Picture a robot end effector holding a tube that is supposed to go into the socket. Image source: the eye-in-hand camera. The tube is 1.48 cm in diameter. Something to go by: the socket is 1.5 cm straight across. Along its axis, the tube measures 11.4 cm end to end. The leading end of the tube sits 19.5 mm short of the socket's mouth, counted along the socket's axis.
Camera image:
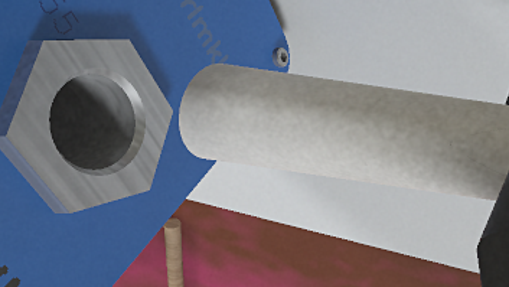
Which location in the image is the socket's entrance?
(101, 121)
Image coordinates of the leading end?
(215, 111)
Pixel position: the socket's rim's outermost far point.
(140, 120)
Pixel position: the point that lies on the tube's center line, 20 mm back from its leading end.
(344, 129)
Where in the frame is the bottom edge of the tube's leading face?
(209, 158)
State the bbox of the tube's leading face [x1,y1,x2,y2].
[179, 63, 247, 158]
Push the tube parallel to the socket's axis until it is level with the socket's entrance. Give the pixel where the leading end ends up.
(90, 113)
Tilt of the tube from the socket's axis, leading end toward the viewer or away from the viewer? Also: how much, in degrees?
Toward, 1°
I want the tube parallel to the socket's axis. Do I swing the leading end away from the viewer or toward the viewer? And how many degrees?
Away, 1°
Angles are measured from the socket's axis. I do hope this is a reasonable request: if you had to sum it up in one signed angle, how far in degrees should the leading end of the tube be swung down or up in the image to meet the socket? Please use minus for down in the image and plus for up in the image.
-9°
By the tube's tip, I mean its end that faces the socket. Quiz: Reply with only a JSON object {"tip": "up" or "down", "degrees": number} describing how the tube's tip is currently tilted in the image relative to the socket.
{"tip": "up", "degrees": 9}
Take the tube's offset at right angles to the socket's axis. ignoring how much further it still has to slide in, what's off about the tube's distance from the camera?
it's too close
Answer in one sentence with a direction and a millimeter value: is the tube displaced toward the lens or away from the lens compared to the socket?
It is displaced 1.8 mm toward the lens.
